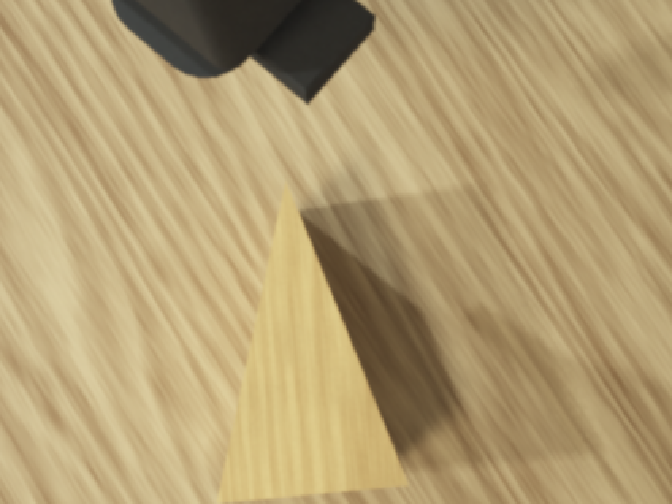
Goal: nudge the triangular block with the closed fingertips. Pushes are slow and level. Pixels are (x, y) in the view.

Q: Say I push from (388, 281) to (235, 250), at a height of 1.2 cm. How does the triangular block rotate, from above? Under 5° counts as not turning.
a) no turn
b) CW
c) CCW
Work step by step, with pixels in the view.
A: In the view, it goes mostly left.
The center of mass is at (307, 383).
The push's line passes above the center of mass.
Pushing left, above the center of mass, turns it counterclockwise.
Answer: c
